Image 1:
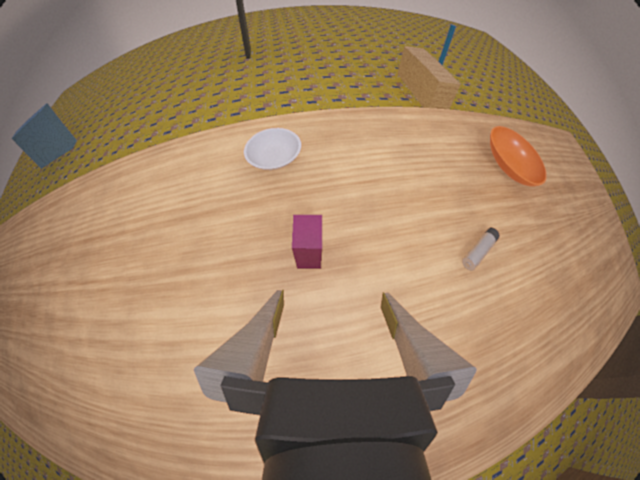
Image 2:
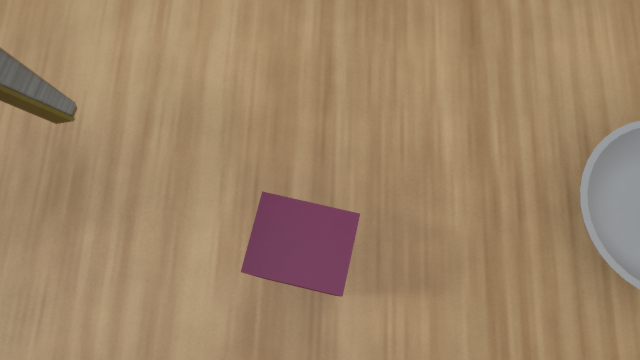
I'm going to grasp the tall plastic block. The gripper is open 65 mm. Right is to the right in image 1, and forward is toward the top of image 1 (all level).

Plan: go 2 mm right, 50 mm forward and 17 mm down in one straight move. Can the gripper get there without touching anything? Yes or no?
Yes
